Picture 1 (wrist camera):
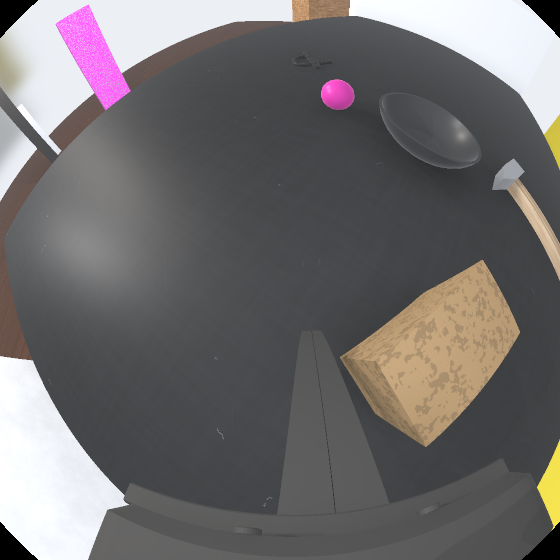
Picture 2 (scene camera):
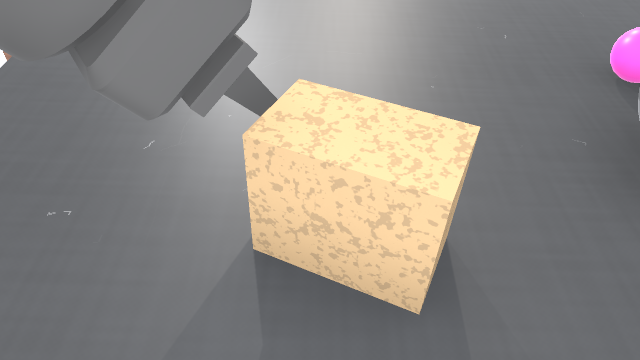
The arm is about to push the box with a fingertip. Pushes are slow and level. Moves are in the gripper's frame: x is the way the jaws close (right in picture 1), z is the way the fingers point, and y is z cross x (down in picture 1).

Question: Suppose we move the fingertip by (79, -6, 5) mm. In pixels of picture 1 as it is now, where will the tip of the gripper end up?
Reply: (441, 312)

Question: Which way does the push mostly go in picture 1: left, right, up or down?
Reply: right

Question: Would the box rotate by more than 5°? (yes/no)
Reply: yes

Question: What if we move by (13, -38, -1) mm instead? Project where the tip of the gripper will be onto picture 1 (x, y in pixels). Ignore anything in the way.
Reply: (342, 262)

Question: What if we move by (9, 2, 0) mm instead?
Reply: (328, 337)

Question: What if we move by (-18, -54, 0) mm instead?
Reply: (270, 225)
